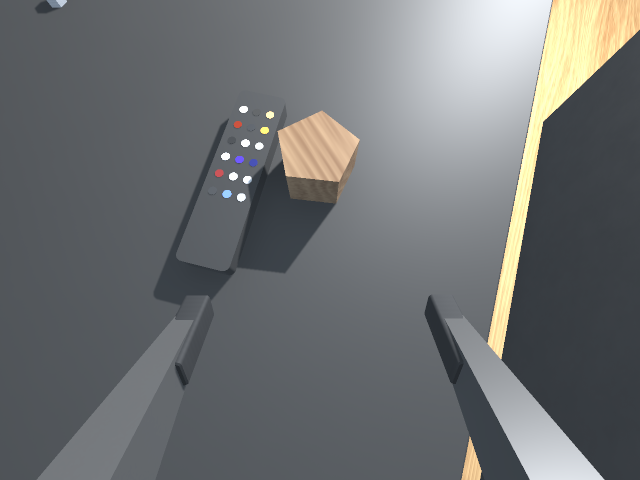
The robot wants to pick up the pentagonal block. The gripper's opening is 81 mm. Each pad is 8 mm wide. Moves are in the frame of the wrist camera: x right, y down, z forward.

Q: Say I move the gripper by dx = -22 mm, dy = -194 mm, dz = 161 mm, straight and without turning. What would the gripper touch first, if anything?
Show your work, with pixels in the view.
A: Path of the gripper's tip: (319, 304) to (294, 50)
Height above the table: 123 mm to 26 mm
Nothing is in the way.
Answer: Nothing
